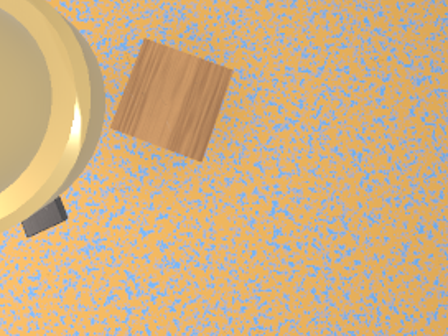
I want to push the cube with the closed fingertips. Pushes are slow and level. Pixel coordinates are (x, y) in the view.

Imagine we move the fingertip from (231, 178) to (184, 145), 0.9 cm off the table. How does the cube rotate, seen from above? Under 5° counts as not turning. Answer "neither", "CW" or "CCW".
CW
